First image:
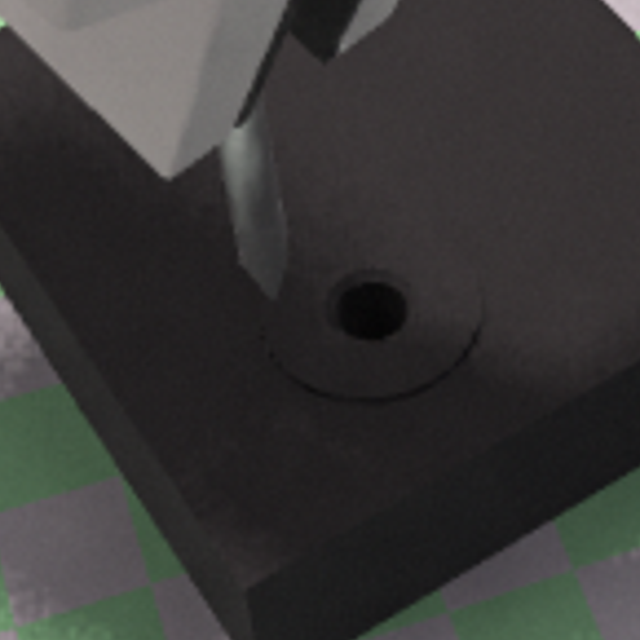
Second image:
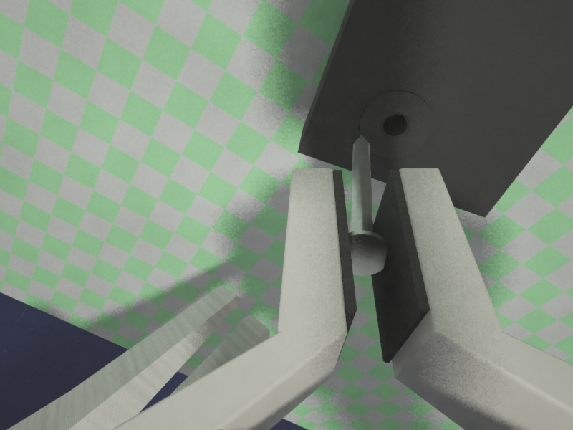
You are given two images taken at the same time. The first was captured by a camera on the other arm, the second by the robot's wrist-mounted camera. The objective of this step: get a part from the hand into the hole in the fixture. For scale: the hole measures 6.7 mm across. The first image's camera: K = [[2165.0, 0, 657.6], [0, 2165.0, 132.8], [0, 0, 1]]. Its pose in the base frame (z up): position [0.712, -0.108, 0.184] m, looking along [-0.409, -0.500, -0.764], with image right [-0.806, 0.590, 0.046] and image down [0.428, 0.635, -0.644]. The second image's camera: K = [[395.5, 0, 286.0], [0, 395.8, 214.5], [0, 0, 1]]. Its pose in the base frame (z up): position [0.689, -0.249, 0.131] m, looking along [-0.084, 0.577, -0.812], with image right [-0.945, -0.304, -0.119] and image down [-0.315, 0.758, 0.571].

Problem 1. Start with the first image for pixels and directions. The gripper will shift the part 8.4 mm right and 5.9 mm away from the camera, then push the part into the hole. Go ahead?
Yes. It's already straight, so go ahead.
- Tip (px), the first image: [273, 296]
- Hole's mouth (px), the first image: [371, 305]
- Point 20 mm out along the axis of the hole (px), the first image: [358, 168]
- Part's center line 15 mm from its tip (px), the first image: [253, 191]
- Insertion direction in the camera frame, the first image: [-0.05, 0.64, 0.76]
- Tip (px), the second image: [361, 136]
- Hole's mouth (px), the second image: [395, 126]
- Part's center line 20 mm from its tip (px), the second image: [361, 173]
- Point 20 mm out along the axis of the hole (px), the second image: [403, 158]
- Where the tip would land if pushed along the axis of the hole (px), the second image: [359, 120]
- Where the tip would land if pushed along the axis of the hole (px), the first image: [284, 370]
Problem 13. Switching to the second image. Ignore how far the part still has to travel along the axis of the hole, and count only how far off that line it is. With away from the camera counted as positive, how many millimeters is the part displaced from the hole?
-4.3 mm
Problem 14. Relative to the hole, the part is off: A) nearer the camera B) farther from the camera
A
